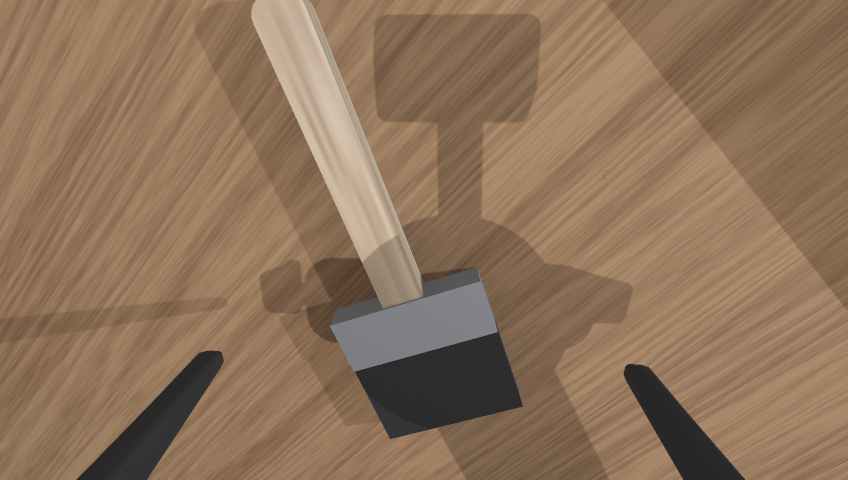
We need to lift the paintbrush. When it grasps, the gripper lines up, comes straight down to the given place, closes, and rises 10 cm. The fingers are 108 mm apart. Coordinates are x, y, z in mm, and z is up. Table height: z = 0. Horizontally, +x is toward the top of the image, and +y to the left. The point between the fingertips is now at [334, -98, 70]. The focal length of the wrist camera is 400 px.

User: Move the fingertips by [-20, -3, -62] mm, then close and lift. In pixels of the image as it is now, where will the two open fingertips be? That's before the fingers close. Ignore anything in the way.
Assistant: [307, 301] and [557, 309]

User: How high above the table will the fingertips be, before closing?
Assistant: 7 mm

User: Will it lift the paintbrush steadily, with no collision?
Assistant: Yes.

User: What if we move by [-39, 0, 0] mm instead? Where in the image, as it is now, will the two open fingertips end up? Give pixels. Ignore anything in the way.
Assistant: [247, 459] and [599, 471]

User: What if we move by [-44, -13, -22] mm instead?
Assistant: [310, 415] and [608, 425]

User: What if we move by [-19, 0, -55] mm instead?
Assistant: [296, 307] and [555, 316]

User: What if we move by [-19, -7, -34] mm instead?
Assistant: [296, 340] and [591, 349]

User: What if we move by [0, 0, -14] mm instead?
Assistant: [244, 327] and [604, 339]

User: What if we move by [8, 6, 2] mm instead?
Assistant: [188, 336] and [609, 349]

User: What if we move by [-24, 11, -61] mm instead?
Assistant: [276, 309] and [525, 317]

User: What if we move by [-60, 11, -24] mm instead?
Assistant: [254, 442] and [536, 451]
